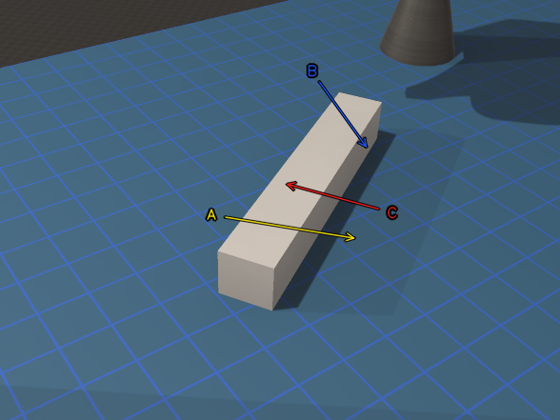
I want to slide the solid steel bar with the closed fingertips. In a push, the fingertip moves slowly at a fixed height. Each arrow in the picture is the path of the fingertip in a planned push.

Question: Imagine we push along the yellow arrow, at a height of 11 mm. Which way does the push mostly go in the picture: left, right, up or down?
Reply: right

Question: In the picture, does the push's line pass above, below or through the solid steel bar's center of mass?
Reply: Below it

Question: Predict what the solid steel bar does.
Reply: It slides, and turns counterclockwise by about 35° (seen from above).
